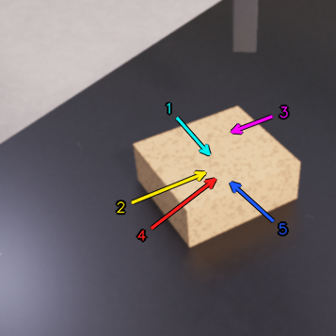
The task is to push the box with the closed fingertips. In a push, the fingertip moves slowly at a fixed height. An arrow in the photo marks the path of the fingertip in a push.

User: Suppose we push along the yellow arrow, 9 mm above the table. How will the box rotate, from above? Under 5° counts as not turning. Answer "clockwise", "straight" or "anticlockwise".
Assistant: clockwise
